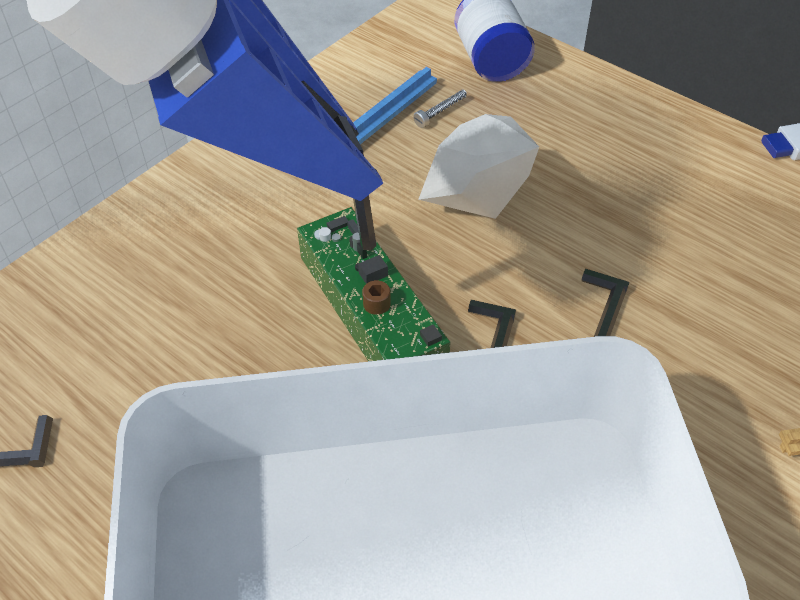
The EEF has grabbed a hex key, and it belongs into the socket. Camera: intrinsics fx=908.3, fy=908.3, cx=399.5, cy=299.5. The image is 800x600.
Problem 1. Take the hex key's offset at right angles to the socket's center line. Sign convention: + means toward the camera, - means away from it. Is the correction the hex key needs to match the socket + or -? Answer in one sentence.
The correction is +.

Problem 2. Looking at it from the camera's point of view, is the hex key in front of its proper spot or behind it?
behind

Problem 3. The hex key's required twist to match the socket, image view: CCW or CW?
CCW

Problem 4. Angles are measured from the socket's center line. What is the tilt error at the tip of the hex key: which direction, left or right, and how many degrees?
Right, 4°

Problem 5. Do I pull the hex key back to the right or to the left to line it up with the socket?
right

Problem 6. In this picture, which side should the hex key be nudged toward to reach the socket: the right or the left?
It should be nudged toward the right.

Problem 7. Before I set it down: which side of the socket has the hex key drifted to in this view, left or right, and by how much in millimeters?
Left, 2.3 millimeters
